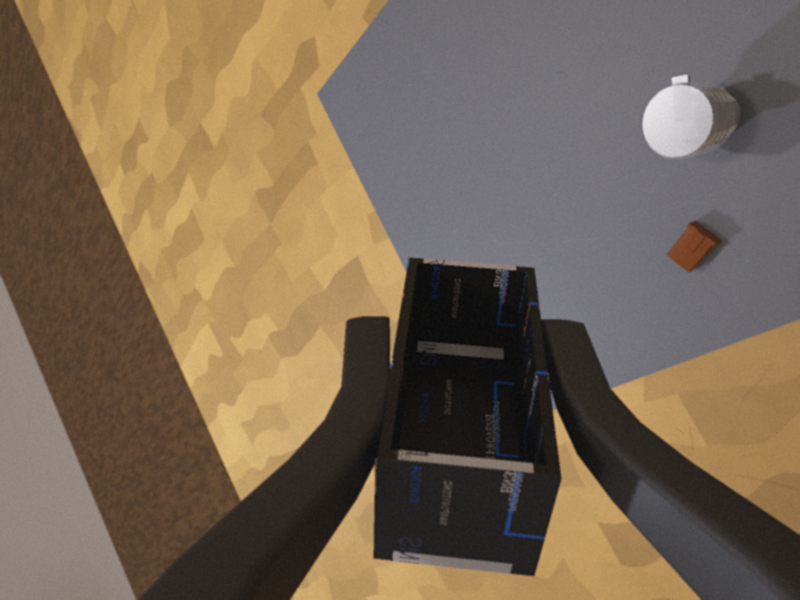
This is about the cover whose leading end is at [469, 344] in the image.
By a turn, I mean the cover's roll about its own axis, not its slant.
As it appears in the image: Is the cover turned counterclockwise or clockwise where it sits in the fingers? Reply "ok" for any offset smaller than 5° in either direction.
Clockwise
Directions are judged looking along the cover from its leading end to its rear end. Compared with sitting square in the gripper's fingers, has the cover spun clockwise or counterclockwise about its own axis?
Clockwise
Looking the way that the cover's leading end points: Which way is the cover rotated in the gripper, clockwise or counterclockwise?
Counterclockwise
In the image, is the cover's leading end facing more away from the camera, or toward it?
Toward
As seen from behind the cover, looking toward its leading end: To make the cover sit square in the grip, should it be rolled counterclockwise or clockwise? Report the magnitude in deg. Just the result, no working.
Clockwise, 7°
